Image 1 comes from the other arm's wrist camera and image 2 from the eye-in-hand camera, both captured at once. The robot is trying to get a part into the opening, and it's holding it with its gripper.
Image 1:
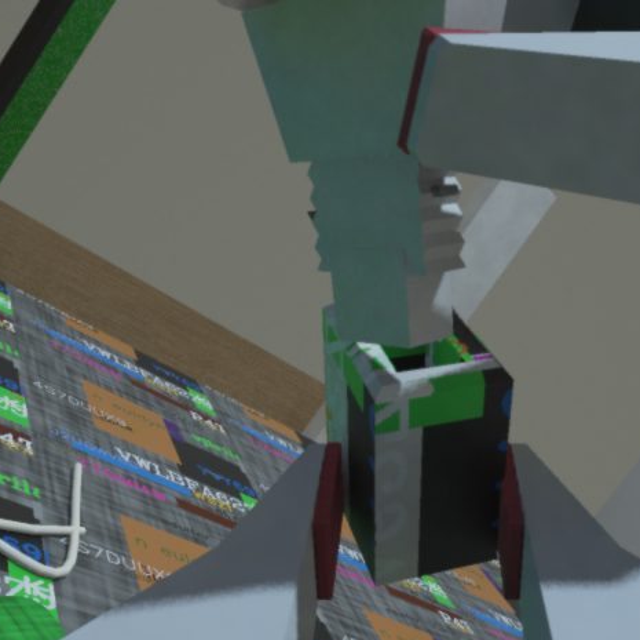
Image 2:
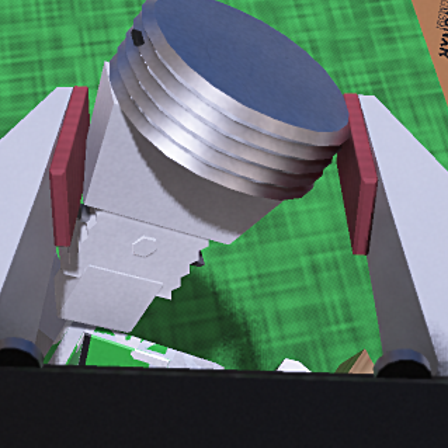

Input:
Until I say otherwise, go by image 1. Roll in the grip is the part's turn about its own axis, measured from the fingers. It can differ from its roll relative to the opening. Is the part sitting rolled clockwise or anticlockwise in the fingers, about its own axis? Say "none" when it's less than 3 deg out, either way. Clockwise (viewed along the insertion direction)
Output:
Anticlockwise
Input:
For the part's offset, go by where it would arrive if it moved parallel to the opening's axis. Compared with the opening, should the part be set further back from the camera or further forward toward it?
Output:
Further back
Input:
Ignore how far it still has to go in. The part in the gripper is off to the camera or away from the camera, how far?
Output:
To the camera, 8.7 mm.
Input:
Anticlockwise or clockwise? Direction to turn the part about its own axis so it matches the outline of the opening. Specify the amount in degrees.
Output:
28 deg clockwise
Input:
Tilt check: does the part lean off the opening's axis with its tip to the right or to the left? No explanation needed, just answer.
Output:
Right
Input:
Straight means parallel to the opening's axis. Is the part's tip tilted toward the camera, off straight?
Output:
Yes.
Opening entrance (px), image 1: [413, 341]
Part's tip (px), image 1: [394, 338]
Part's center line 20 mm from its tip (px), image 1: [381, 181]
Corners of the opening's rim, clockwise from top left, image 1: [366, 322], [427, 314], [463, 361], [397, 371]
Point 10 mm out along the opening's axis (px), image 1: [414, 276]
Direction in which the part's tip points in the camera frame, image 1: [0.07, 0.97, 0.25]
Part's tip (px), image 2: [90, 307]
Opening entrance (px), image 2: [117, 364]
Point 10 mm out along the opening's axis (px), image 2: [128, 314]
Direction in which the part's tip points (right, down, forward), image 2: [-0.49, 0.79, 0.38]
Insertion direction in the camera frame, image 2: [-0.21, 0.91, 0.35]
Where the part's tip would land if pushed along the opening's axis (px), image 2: [85, 331]
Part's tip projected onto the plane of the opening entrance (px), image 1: [394, 371]
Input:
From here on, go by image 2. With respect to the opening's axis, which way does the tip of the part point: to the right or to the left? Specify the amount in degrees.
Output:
18 deg left
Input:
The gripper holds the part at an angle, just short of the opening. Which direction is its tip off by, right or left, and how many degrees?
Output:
Left, 18 degrees
